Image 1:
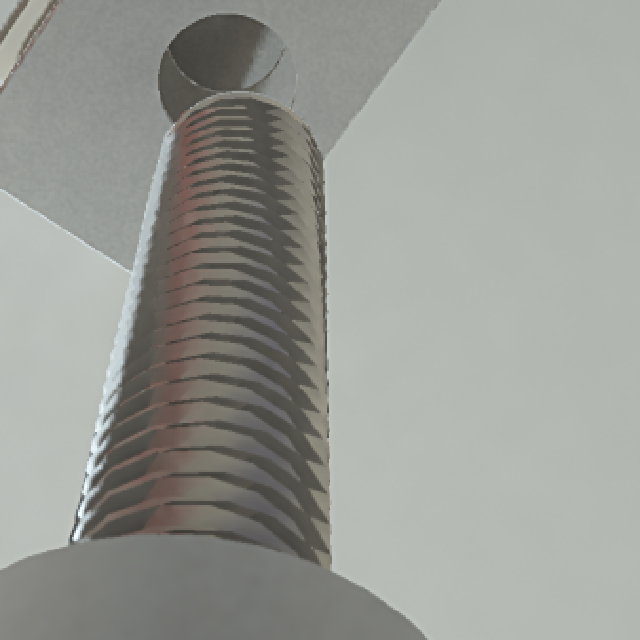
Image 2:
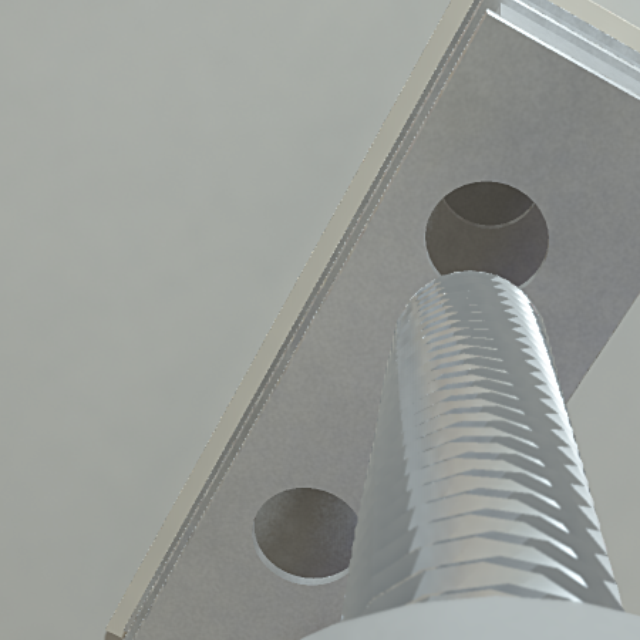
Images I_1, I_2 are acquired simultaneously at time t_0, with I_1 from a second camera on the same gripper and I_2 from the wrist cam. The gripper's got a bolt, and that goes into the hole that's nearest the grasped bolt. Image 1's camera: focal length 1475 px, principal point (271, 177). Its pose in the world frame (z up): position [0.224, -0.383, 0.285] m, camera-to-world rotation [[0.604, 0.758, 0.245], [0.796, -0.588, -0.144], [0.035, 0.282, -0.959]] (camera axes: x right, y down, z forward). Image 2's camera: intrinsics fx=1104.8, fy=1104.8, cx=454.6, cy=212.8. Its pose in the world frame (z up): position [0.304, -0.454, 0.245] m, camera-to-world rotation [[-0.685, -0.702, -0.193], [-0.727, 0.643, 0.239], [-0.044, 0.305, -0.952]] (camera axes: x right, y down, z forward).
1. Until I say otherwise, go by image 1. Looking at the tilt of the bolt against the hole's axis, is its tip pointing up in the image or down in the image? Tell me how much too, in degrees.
7 deg up
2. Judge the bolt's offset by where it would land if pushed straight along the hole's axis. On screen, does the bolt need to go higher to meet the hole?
Yes
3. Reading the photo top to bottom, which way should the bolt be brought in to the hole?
Toward the top
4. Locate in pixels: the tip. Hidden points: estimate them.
(241, 165)
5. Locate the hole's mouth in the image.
(227, 83)
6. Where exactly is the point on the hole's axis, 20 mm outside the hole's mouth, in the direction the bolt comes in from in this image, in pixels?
(228, 116)
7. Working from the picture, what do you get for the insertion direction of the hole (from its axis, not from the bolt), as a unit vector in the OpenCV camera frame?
[-0.03, -0.28, 0.96]
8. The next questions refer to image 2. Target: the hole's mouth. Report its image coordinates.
(486, 241)
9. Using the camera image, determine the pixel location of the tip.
(469, 342)
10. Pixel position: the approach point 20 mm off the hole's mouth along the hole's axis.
(484, 285)
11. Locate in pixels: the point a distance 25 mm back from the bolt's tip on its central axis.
(472, 411)
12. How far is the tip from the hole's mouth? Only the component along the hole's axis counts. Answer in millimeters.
41.3 mm
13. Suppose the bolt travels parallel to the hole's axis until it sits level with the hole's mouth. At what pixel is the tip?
(477, 237)
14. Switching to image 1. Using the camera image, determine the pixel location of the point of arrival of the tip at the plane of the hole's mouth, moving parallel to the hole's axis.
(237, 87)
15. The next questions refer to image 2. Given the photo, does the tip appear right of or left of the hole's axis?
left
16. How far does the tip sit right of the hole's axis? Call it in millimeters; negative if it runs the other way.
-1.5
